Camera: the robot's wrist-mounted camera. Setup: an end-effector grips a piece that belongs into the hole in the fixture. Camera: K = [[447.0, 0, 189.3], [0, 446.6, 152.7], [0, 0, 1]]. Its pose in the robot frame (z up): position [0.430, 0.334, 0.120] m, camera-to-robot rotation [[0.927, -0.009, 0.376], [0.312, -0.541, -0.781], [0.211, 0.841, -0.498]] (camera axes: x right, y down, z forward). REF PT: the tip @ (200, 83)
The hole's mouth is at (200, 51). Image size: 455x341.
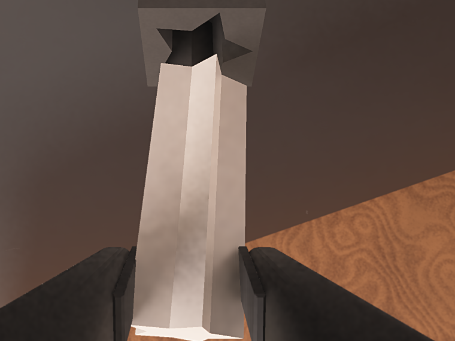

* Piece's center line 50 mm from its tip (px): (185, 272)
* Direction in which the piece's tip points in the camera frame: [0.07, -0.87, 0.48]
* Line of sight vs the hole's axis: 47°
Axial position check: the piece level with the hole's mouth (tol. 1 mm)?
No
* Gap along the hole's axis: 11.3 mm
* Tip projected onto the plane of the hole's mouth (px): (199, 51)
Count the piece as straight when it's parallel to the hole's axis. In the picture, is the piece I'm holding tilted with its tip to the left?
No
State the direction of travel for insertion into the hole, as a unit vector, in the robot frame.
[0.20, 0.07, -0.98]
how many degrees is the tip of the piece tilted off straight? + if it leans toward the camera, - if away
+2°
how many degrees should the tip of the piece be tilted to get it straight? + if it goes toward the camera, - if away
-2°
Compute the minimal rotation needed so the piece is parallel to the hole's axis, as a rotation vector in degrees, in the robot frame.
[-3, 3, 0]
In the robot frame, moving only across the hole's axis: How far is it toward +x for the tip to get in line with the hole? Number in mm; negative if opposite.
0.3
